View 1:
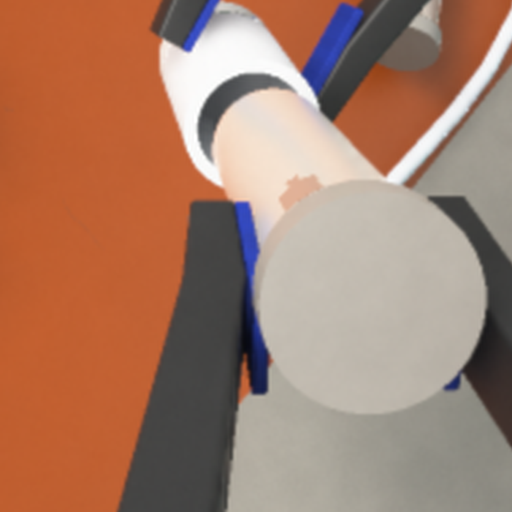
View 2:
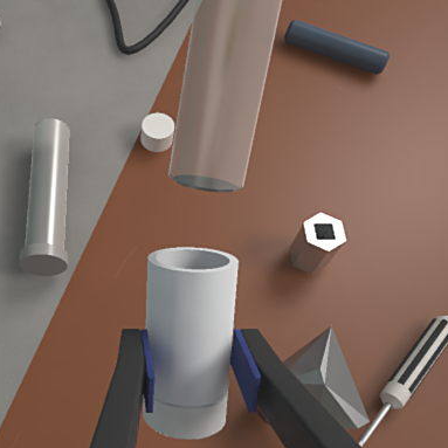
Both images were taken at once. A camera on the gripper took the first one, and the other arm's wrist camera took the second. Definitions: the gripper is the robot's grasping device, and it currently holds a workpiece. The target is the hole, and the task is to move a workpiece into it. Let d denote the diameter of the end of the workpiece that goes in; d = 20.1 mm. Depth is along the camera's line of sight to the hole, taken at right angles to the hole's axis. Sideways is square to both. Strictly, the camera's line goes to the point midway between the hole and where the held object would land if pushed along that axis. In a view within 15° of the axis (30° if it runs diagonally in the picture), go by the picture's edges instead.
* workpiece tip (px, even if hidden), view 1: (271, 147)
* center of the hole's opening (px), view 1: (252, 126)
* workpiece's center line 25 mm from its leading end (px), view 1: (292, 178)
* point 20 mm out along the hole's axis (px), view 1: (271, 161)
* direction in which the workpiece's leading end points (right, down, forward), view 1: [-0.05, -0.15, 0.99]
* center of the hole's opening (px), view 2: (192, 258)
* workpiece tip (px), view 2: (205, 183)
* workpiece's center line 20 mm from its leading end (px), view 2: (219, 106)
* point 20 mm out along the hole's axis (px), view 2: (196, 188)
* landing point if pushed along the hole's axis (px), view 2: (200, 261)
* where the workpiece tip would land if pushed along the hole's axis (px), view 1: (251, 110)
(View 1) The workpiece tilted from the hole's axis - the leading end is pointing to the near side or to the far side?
far side
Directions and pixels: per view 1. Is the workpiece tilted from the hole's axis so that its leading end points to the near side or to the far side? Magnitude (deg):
7.6° to the far side
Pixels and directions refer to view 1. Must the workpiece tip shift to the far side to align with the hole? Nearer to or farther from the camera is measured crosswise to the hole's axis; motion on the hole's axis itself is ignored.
yes
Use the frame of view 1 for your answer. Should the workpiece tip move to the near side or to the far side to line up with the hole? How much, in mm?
3 mm to the far side
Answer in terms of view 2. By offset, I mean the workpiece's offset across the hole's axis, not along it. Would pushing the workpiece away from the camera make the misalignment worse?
No
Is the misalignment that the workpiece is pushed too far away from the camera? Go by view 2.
No
